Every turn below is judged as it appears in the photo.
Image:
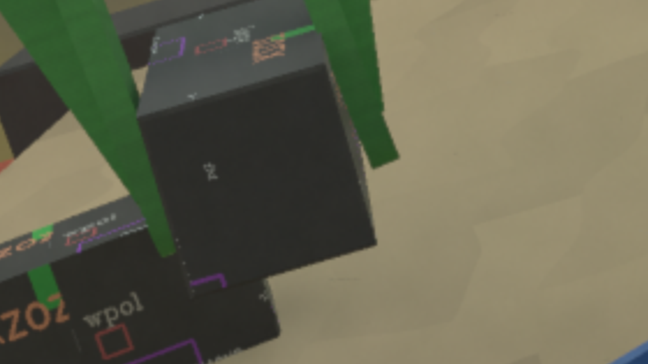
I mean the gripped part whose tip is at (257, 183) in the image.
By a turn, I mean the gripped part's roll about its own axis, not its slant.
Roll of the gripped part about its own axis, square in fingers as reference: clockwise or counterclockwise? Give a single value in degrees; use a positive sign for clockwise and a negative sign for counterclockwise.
6
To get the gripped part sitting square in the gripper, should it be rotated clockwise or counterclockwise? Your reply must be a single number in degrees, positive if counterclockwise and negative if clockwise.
6
